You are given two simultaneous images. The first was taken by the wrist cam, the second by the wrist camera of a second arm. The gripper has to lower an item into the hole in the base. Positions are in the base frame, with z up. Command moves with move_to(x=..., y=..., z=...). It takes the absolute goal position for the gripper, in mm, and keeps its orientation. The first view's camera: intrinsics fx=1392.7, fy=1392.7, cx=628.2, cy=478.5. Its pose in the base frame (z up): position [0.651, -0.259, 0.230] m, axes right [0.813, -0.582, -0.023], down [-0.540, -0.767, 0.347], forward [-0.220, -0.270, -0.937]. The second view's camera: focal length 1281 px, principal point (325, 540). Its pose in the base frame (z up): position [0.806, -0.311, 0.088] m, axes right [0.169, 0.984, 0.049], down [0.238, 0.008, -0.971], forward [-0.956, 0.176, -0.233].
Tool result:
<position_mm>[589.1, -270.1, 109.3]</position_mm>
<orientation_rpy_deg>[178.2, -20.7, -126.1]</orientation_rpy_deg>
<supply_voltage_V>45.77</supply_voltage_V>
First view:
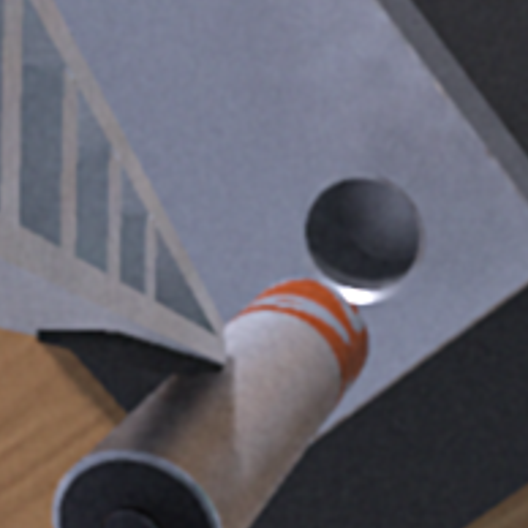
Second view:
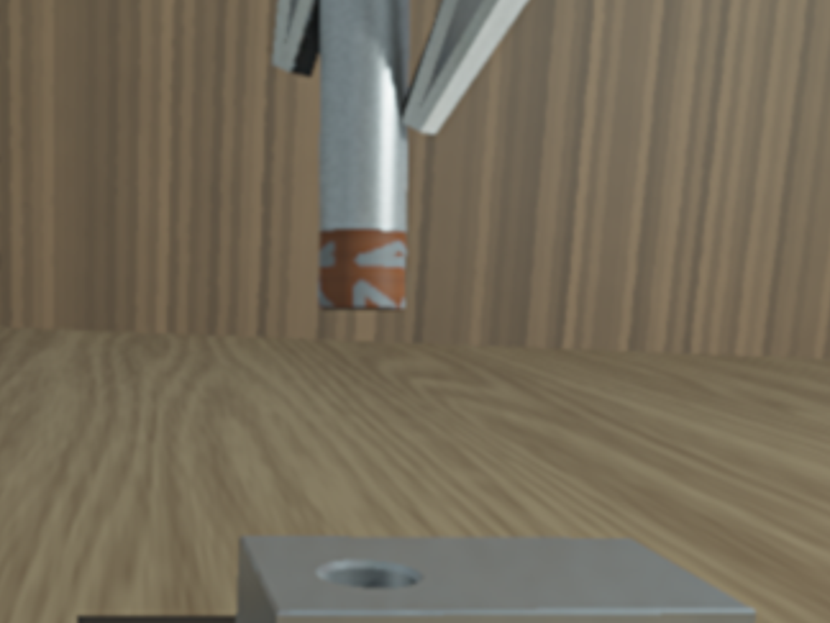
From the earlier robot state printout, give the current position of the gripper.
[589.1, -270.1, 109.3]

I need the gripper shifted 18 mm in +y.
move_to(x=589.1, y=-252.1, z=109.3)

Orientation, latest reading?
[178.2, -20.7, -126.1]
